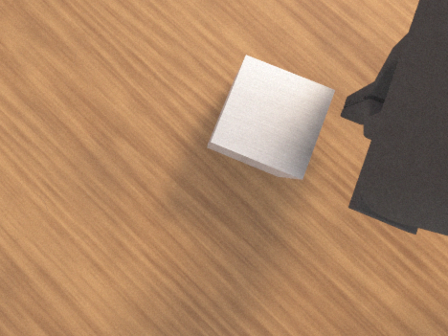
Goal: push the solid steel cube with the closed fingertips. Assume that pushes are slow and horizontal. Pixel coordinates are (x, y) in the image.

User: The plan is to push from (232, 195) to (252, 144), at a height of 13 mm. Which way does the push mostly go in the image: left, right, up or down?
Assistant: up

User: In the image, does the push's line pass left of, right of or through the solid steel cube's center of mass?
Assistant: Through it

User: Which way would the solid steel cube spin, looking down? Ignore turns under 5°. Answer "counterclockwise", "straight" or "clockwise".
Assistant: straight
